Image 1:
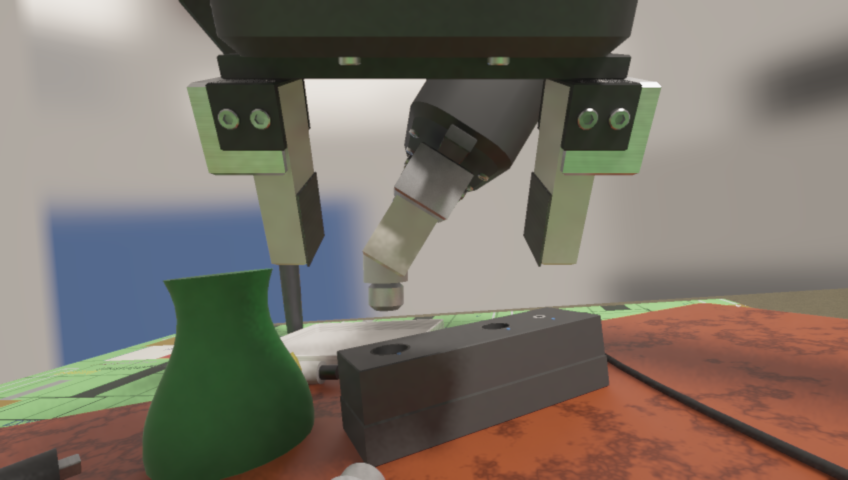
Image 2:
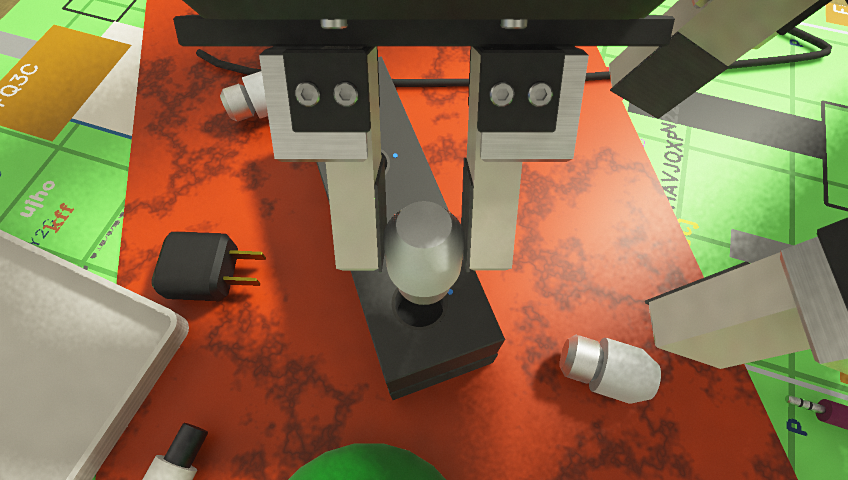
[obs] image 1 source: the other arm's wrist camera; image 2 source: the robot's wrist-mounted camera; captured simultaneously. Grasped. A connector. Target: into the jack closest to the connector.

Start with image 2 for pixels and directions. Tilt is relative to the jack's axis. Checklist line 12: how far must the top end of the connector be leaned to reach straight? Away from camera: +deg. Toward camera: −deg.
-4.6°

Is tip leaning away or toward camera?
toward

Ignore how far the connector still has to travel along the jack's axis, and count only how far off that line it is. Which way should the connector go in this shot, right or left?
It should go left.

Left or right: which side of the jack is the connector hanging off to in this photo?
right

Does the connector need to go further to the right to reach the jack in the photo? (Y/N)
N
